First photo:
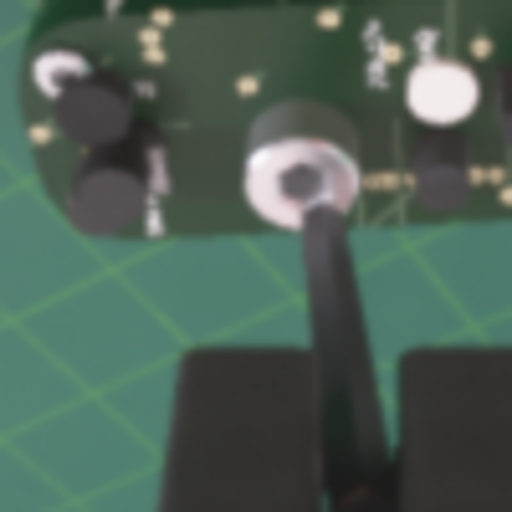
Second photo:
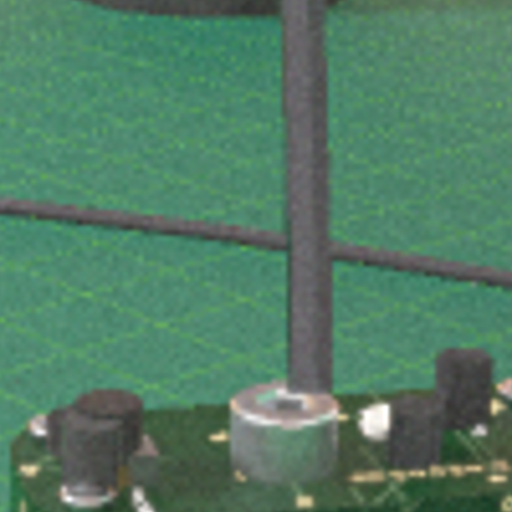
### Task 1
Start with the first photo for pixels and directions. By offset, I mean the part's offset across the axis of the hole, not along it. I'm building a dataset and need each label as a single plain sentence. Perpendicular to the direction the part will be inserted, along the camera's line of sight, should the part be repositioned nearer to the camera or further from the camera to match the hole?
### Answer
It should be repositioned nearer to the camera.
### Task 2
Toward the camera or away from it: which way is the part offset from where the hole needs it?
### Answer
Away
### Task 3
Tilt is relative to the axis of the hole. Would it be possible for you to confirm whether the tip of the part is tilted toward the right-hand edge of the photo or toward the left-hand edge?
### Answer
It is tilted toward the left-hand edge.
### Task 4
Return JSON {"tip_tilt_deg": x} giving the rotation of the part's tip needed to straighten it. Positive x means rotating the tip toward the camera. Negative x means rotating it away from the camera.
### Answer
{"tip_tilt_deg": 26.2}
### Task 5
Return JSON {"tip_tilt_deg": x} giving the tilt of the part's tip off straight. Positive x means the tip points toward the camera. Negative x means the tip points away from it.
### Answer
{"tip_tilt_deg": -26.2}
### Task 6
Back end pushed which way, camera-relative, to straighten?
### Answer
Away from the camera.
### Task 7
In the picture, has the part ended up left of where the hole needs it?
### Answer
No
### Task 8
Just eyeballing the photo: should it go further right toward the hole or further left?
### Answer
It should go further left.
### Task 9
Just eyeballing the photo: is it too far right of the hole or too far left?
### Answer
It's too far right.
